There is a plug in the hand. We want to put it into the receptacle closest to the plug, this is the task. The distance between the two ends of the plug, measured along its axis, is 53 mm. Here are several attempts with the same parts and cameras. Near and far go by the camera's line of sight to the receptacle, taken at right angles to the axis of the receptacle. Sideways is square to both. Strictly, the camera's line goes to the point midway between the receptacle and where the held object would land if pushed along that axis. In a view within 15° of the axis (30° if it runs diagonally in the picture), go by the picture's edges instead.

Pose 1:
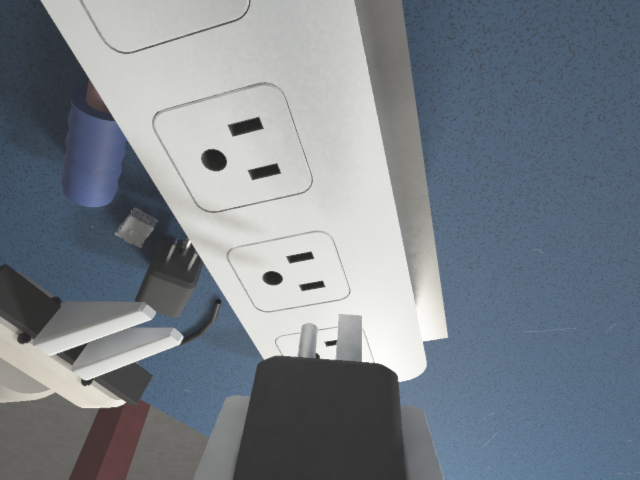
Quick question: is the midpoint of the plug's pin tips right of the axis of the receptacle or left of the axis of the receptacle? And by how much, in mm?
Right, 12.6 mm
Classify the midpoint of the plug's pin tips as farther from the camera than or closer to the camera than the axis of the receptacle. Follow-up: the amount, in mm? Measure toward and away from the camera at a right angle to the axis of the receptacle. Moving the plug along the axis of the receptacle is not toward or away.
Farther, 2.6 mm
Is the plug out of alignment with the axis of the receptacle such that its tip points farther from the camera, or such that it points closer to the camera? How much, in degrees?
0 degrees
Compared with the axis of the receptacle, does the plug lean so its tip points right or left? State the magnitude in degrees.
Right, 3 degrees
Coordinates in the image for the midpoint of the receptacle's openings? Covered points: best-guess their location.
[290, 275]
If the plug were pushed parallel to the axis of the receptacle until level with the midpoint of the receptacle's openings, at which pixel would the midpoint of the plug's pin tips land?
[330, 282]

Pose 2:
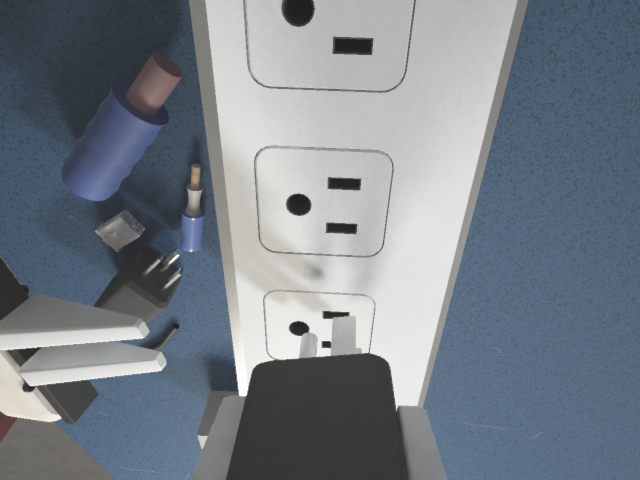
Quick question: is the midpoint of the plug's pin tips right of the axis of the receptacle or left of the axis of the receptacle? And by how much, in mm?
Right, 3.5 mm
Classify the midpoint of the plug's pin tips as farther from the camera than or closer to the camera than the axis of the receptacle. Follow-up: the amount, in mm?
Closer, 5.0 mm
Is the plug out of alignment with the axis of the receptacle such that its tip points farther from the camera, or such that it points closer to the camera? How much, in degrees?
0 degrees
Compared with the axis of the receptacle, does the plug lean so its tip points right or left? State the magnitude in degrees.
Right, 1 degree
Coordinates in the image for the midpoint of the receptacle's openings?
[318, 329]
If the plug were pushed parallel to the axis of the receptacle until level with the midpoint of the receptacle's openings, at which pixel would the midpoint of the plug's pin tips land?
[330, 318]

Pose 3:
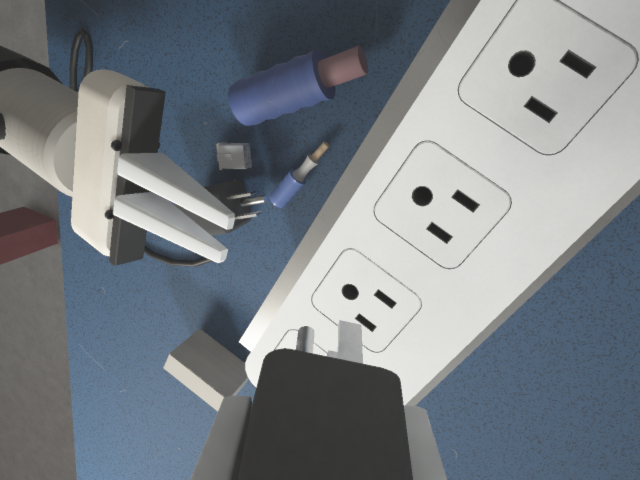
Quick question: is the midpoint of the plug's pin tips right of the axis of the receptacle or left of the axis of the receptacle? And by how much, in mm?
Left, 3.9 mm
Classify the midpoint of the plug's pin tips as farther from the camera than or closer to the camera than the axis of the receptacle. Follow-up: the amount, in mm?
Closer, 4.1 mm
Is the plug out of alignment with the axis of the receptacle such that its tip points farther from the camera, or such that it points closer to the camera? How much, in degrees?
Closer, 3 degrees
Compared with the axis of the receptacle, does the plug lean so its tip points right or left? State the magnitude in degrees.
Left, 23 degrees
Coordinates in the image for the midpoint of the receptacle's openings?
[363, 302]
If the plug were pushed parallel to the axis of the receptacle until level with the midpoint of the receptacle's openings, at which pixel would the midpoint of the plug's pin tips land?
[359, 287]

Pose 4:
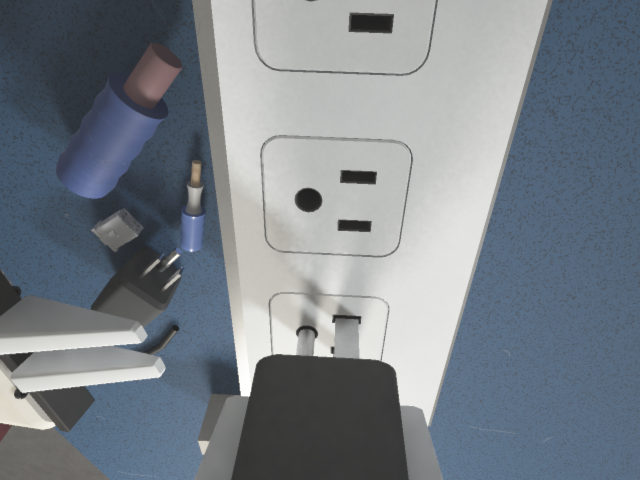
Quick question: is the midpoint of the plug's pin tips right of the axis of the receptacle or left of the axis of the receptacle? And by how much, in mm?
0.0 mm
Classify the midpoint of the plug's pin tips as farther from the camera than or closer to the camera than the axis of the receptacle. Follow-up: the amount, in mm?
0.0 mm
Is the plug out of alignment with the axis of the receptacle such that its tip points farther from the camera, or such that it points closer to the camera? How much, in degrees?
0 degrees
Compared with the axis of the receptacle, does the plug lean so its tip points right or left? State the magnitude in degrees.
0 degrees
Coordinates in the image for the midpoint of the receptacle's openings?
[327, 334]
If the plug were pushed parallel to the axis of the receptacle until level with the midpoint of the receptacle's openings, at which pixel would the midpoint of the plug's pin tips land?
[327, 334]

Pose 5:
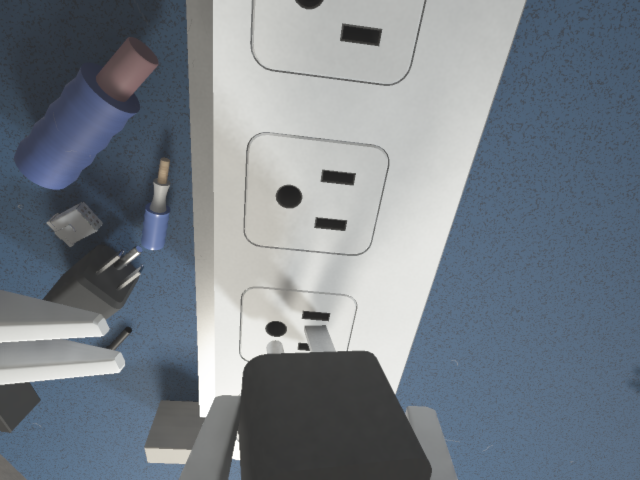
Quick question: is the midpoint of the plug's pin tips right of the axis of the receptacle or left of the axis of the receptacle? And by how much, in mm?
Left, 0.3 mm
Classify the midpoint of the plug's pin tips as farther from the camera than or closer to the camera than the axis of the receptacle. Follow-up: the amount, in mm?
Farther, 1.7 mm
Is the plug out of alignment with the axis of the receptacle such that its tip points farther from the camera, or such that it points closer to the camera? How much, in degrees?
Farther, 7 degrees
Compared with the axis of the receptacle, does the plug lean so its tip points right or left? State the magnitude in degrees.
Left, 11 degrees
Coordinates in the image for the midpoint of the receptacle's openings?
[296, 330]
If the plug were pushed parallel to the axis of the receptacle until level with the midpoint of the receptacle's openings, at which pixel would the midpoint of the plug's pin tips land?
[295, 334]

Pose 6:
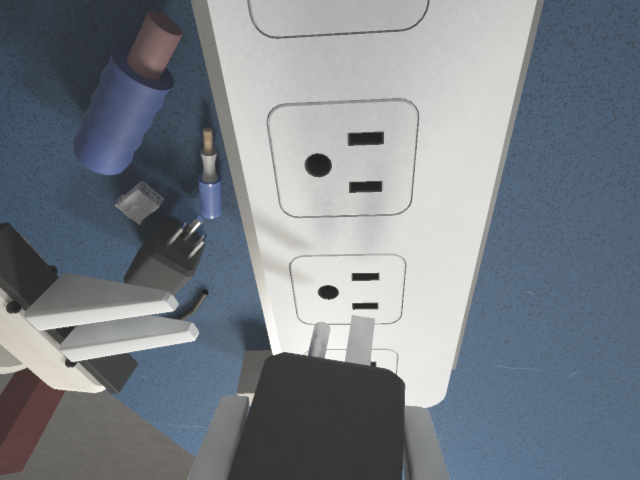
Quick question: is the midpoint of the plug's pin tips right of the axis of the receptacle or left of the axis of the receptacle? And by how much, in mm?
Left, 1.4 mm
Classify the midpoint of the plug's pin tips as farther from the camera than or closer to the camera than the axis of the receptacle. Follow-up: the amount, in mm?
Farther, 2.9 mm
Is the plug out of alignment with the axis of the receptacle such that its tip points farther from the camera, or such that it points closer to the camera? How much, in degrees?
0 degrees
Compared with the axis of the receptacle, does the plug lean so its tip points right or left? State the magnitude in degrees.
Right, 8 degrees
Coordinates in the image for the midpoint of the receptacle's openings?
[348, 292]
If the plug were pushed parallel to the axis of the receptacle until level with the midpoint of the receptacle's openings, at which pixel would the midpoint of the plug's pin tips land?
[343, 298]

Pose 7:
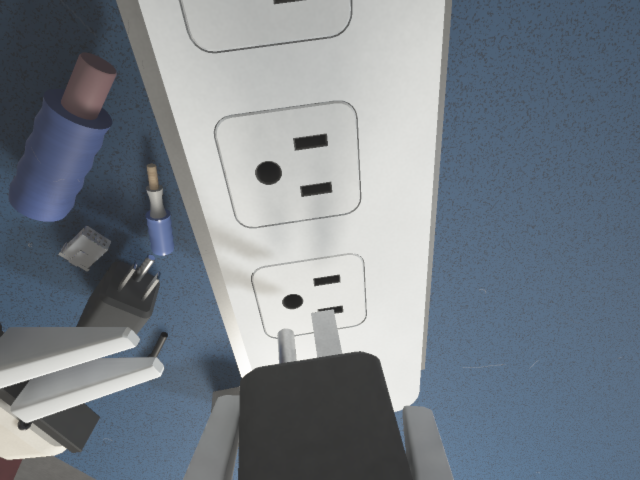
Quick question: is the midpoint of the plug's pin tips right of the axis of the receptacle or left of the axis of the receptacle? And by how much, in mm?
Left, 2.9 mm
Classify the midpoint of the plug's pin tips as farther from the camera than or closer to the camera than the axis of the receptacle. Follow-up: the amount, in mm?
Farther, 1.2 mm
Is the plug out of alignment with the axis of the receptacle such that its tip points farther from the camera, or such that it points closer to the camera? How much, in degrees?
Closer, 4 degrees
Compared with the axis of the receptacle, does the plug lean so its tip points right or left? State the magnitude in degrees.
0 degrees
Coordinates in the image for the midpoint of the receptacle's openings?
[312, 298]
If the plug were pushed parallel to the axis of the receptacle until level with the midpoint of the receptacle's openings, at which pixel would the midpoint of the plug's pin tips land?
[302, 302]

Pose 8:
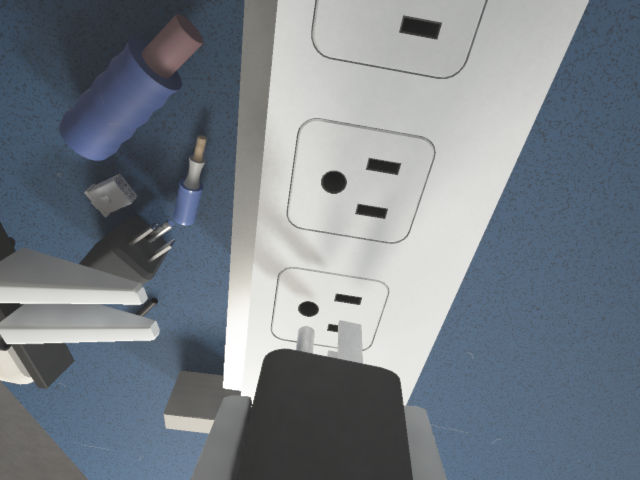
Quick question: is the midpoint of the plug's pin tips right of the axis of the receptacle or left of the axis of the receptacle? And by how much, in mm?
Right, 0.1 mm
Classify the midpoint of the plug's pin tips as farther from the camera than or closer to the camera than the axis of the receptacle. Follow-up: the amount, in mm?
Closer, 0.3 mm
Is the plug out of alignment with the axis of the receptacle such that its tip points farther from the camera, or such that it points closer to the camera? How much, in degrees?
0 degrees
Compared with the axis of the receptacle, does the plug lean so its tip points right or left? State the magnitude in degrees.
0 degrees
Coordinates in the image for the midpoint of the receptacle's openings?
[327, 312]
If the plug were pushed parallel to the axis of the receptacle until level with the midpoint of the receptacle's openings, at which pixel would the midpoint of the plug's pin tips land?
[327, 311]
